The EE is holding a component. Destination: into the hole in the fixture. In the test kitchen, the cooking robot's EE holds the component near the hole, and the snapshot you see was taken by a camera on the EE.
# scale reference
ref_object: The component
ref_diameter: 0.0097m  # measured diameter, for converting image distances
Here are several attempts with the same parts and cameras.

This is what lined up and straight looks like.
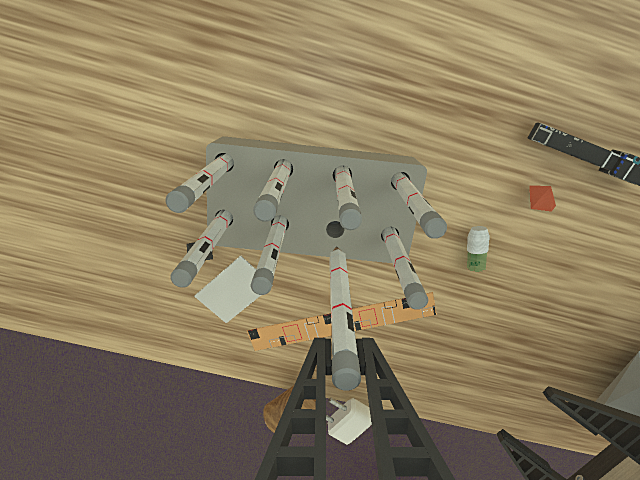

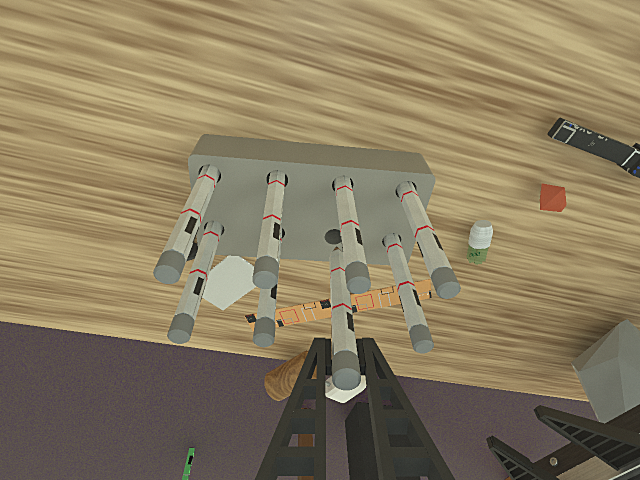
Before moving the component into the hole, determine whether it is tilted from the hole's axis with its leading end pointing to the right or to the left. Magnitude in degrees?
1° right

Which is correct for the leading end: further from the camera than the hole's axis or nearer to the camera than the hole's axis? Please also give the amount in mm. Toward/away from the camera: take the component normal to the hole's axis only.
2.1 mm nearer

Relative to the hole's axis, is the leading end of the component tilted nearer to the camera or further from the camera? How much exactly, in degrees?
14° further
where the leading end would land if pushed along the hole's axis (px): [335, 234]
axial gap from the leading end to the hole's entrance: 13.0 mm
